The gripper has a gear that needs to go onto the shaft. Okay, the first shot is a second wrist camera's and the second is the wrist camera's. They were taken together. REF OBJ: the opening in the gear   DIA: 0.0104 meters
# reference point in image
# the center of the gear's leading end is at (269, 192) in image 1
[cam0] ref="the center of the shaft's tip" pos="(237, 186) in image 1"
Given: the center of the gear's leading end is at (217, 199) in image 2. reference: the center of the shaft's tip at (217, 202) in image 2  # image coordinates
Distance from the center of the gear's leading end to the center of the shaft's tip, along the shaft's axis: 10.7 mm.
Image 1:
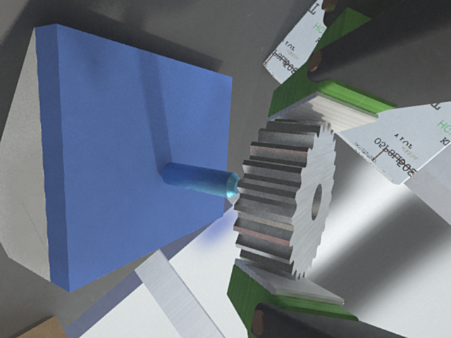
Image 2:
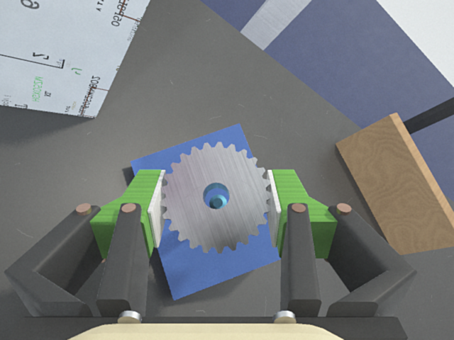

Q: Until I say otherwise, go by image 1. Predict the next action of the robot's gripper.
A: It's lined up and straight, so slide it straight on.

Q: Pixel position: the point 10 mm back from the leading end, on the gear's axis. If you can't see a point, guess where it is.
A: (302, 199)

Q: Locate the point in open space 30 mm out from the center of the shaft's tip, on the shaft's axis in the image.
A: (336, 205)

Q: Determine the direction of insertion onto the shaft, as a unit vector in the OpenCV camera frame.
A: [-0.86, -0.15, 0.49]

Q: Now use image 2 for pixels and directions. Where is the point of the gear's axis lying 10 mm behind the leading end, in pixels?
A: (216, 197)

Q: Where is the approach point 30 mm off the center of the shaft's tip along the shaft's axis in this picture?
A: (215, 193)

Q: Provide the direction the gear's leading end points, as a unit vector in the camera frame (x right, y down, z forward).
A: [-0.01, 0.20, 0.98]

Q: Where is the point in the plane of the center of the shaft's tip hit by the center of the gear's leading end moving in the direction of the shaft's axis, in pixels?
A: (217, 202)

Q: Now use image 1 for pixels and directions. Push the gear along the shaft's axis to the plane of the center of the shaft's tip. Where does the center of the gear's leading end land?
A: (237, 186)
